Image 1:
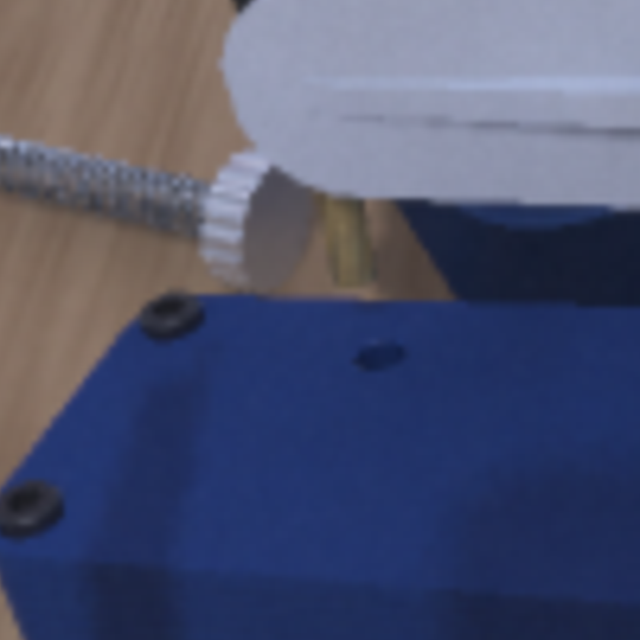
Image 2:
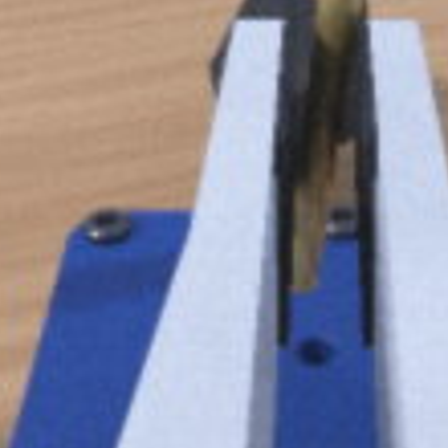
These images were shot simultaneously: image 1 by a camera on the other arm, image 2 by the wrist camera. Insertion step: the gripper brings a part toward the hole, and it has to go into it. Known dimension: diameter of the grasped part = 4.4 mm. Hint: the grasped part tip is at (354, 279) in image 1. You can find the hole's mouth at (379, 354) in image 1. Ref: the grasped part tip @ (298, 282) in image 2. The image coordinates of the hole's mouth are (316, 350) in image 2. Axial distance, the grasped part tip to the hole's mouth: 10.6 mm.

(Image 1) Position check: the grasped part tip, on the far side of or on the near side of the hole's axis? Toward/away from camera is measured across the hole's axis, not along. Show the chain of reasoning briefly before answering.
Image 1: tip at (354, 279), hole at (379, 354)
Image 2: tip at (298, 282), hole at (316, 350)
Let g be the gap along the axis, d the offset away from image 1's camera, and s the offset to the right in image 1
s ≈ -0.5 mm
In image 1 it looks 7.7 mm out along the axis: 0.84 g + 0.54 d = 7.7
In image 2 it looks -2.1 mm across the axis (right is positive): 0.86 d + 0.51 s = -2.1
Solving: g = 10.5 mm, d = -2.1 mm
Final answer: near side
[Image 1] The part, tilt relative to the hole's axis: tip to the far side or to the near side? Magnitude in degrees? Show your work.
Tip at (354, 279)
10 mm back along its center line: (338, 186)
If it were straight, that would be at (331, 192)
The difference has a component of 5.4 px to the far side
At about 5.05 px/mm, that's 5.4 / 5.05 = 1.1 mm
Its back end leans asin(1.1 / 10) = 6° that way, so its tip points to the near side
Final answer: 6° to the near side
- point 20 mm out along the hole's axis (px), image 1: (334, 186)
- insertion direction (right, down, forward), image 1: [0.18, 0.82, 0.54]
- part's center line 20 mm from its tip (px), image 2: (320, 133)
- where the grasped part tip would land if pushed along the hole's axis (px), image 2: (299, 354)
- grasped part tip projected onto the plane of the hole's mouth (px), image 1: (378, 367)
